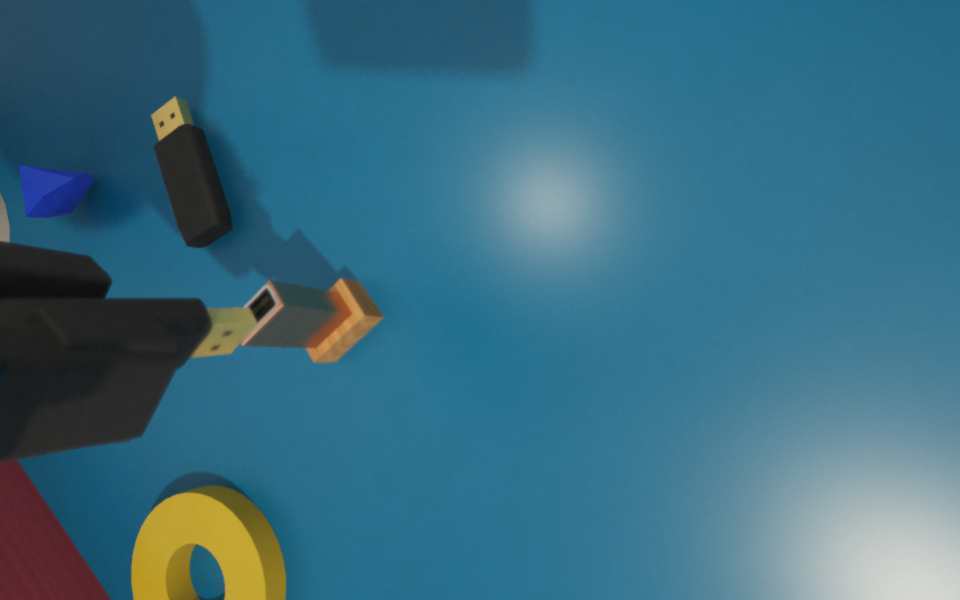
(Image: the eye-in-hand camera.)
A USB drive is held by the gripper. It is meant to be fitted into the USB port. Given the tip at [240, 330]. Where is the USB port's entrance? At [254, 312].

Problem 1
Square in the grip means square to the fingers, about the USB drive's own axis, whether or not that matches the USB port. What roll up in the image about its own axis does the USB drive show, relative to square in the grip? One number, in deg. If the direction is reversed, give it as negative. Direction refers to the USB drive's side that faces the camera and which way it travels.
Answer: -22

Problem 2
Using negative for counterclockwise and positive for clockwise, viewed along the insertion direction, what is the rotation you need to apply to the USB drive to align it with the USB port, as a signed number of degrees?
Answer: -2°

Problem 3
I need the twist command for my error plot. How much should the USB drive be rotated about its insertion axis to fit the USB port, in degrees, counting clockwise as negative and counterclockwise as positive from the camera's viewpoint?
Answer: 2°

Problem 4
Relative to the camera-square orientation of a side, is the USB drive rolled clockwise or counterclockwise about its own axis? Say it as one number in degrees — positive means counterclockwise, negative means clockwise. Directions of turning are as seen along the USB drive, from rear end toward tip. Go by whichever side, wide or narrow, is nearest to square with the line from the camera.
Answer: 34

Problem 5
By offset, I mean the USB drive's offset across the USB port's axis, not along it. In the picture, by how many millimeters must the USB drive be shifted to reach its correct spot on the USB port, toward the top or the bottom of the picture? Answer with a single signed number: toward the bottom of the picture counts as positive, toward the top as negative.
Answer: -4.4 mm

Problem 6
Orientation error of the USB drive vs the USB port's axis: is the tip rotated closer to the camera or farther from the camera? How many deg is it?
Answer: closer, 6°

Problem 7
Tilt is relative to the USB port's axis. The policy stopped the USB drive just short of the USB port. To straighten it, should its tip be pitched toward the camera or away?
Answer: Its tip should be pitched away from the camera.

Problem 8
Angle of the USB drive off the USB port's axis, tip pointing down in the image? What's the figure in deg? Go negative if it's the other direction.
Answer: -6
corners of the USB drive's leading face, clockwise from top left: [249, 306], [258, 322], [231, 354], [223, 338]
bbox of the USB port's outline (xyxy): [233, 287, 276, 338]
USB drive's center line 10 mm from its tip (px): [198, 333]
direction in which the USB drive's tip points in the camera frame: [0.50, -0.01, 0.86]
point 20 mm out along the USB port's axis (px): [176, 304]
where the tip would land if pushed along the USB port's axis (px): [251, 331]
